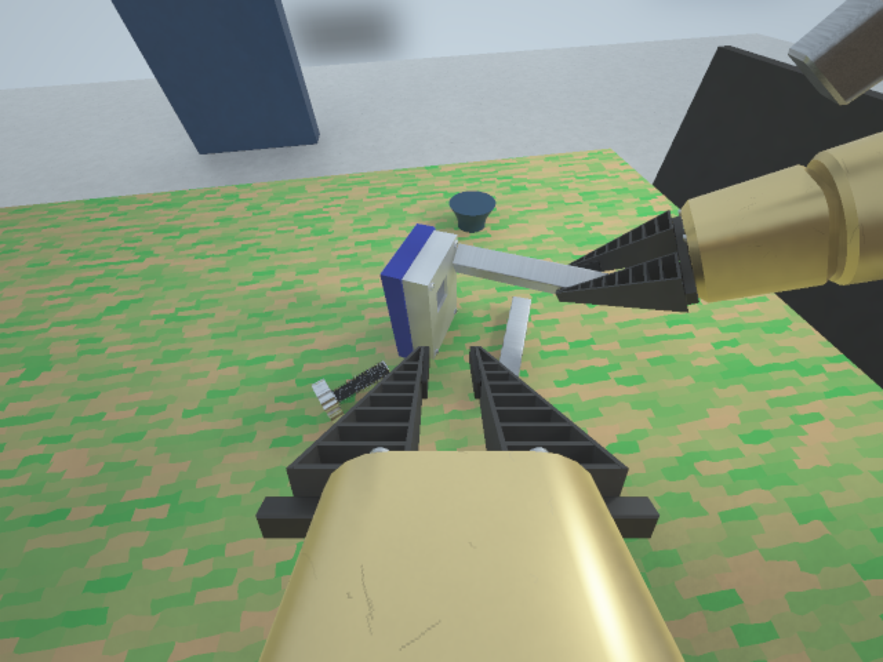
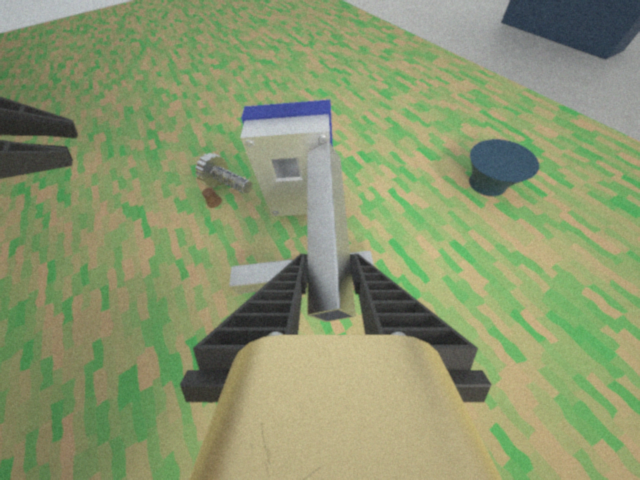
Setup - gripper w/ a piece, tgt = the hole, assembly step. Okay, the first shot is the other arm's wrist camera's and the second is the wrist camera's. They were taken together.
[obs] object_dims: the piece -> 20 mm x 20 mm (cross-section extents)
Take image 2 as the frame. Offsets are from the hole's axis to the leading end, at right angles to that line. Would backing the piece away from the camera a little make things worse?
No
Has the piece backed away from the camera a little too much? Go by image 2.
No
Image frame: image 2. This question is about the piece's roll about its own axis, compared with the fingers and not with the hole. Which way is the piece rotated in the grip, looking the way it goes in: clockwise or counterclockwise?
counterclockwise
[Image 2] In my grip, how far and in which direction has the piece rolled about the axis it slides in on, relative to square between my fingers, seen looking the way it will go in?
32° counterclockwise
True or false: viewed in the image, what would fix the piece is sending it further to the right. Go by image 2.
False
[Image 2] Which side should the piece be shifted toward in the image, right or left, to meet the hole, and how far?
Left, 31.0 mm
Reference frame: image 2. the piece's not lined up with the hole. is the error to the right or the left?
to the right
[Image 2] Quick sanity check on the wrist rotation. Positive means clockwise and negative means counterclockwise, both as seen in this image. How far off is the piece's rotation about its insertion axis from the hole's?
-28°
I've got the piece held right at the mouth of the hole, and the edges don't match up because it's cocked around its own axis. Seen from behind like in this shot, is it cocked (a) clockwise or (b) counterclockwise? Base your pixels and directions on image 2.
b
